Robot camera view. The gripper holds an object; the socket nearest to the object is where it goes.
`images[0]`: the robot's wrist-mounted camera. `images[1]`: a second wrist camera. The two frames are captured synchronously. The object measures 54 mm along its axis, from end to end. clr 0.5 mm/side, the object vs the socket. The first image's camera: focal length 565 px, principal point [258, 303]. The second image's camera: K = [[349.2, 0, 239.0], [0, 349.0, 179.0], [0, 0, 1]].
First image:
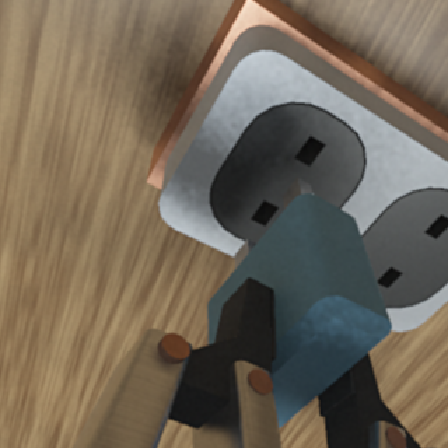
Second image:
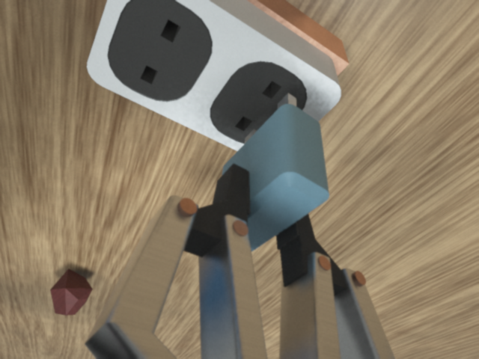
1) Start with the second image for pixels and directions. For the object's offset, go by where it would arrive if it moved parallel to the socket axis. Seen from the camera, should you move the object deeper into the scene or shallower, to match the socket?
Deeper
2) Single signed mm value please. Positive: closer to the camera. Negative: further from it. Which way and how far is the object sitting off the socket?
3.5
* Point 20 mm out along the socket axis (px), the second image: [256, 138]
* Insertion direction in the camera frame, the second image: [0.04, -0.75, 0.66]
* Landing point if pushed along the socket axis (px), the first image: [268, 196]
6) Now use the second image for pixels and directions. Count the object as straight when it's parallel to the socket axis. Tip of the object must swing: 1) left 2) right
1
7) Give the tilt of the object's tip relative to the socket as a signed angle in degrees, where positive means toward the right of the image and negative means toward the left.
+2.1°
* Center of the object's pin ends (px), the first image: [270, 220]
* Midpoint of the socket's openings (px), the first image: [286, 183]
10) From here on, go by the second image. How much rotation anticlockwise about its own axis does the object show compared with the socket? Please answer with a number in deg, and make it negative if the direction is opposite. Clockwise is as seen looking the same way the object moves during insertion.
-2.4
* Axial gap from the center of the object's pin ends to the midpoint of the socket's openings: 12.0 mm
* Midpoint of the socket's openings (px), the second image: [257, 107]
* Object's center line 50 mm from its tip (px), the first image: [294, 370]
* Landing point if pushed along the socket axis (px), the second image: [268, 100]
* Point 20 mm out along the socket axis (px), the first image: [292, 225]
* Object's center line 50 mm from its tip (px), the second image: [265, 215]
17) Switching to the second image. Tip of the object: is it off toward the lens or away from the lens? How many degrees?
Away from the lens, 2.6°
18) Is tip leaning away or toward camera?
away
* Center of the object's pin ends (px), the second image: [269, 118]
